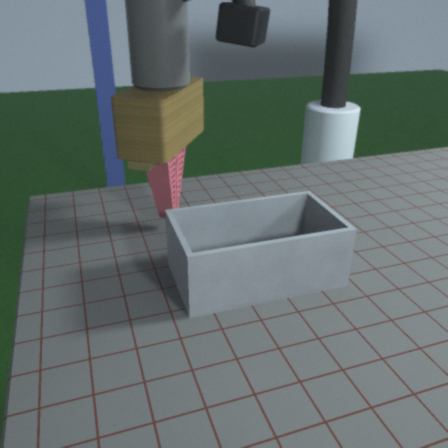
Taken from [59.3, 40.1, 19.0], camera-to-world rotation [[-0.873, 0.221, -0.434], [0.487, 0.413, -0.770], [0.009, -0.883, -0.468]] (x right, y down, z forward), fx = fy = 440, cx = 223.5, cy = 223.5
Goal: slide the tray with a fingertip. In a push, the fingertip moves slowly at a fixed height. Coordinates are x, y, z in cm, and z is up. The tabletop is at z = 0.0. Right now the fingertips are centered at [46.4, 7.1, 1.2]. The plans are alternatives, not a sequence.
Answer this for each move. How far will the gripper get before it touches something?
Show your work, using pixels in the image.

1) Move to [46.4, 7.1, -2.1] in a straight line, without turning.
Path of the gripper's tip: [168, 215] to [170, 247]
Height above the table: 1.2 cm to -2.1 cm
After 1.2 cm, a finger hits the table at [176, 228].
Answer: About 1.2 cm

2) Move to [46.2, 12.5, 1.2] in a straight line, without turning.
Path of the gripper's tip: [168, 215] to [197, 242]
Height above the table: 1.2 cm to 1.2 cm
After 4.4 cm, a finger hits the tray at [195, 206].
Answer: About 4.4 cm

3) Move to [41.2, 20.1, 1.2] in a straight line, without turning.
Path of the gripper's tip: [168, 215] to [306, 272]
Height above the table: 1.2 cm to 1.2 cm
After 5.1 cm, a finger hits the tray at [217, 203].
Answer: About 5.1 cm
